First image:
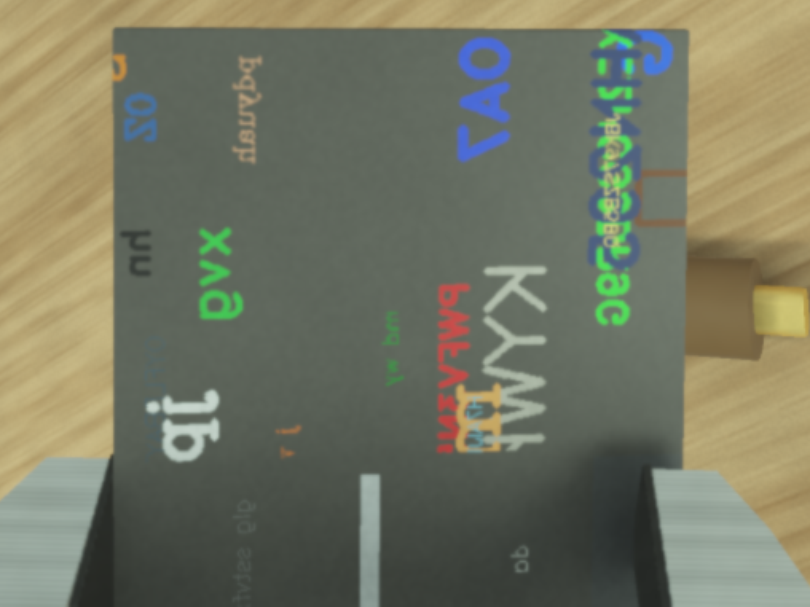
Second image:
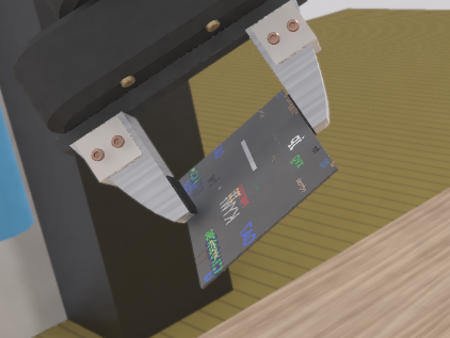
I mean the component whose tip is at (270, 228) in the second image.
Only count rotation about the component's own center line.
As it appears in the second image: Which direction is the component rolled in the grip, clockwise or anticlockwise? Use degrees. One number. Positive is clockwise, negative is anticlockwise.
-7.8
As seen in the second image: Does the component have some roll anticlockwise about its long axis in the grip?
Yes
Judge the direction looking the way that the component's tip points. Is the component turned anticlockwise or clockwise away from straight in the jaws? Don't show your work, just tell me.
Clockwise
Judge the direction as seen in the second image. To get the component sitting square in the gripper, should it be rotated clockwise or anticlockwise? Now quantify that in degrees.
7.8 deg clockwise
